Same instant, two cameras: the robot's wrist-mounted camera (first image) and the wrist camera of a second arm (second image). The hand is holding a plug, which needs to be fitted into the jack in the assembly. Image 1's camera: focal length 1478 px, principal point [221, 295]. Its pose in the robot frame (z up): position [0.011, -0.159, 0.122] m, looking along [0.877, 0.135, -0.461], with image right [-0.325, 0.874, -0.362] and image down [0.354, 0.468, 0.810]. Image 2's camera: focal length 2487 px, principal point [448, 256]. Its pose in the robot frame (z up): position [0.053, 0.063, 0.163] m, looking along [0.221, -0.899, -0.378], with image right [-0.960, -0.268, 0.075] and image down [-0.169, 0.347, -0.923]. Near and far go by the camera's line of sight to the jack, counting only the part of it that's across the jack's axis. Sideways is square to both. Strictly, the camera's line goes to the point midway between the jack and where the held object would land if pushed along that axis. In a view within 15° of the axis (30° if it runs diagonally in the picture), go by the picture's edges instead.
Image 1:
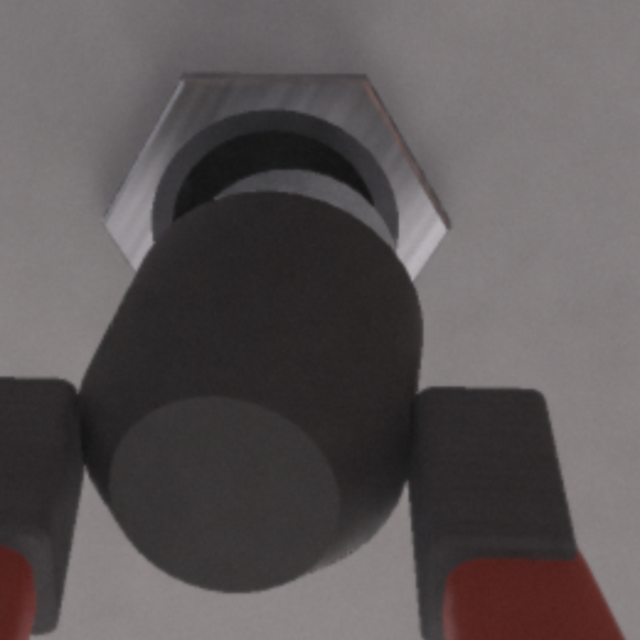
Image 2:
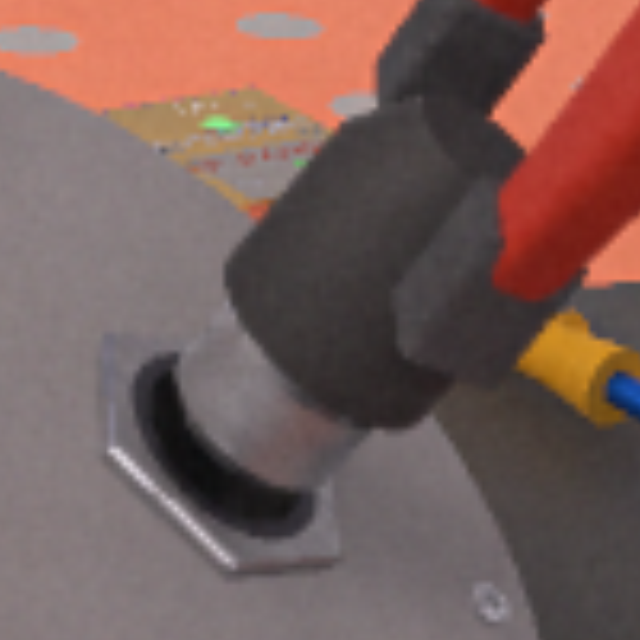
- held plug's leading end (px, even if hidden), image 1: [296, 254]
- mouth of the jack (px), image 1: [274, 228]
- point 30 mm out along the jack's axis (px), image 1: [250, 390]
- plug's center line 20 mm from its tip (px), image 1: [263, 364]
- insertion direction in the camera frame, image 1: [0.09, -0.43, 0.90]
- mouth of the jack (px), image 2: [226, 445]
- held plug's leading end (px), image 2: [238, 436]
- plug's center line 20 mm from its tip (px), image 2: [366, 291]
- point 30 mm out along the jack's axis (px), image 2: [426, 248]
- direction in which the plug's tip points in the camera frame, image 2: [-0.62, 0.69, 0.38]
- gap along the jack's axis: 3.2 mm
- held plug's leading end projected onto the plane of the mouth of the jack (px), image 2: [218, 456]
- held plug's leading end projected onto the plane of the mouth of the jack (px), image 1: [298, 239]

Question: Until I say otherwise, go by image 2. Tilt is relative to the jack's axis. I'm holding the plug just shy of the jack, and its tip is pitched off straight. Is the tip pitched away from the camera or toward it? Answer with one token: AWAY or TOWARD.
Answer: TOWARD

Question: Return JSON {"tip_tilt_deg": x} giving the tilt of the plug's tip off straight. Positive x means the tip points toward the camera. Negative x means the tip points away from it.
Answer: {"tip_tilt_deg": 3}

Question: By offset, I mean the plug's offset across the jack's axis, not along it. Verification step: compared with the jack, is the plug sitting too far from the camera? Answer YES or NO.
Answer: NO

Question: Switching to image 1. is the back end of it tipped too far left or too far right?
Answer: left
